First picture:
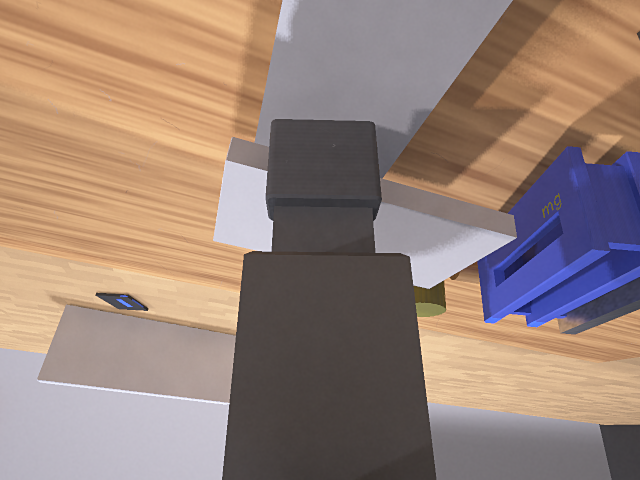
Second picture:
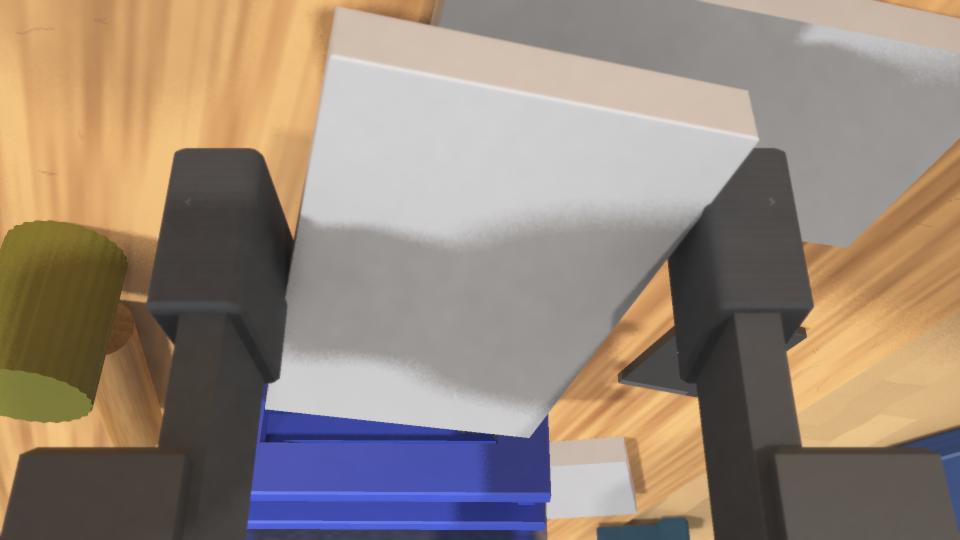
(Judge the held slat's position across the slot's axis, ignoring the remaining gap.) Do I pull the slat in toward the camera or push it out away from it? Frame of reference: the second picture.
Push it out away from the camera, 6.5 mm.

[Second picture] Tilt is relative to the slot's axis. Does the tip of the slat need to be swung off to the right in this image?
Yes.

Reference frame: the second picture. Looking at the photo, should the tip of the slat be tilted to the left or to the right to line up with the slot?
To the right.

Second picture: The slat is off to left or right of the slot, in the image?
Right

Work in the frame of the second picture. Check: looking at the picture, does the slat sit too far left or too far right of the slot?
Too far right

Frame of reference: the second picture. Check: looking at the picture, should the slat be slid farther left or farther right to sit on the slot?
Farther left
